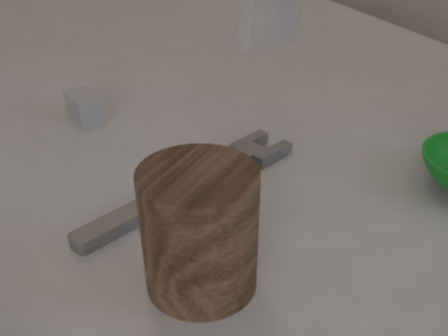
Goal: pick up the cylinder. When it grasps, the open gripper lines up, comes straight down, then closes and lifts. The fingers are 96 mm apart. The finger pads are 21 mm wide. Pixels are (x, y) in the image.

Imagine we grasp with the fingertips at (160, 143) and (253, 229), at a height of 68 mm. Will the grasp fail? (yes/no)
no
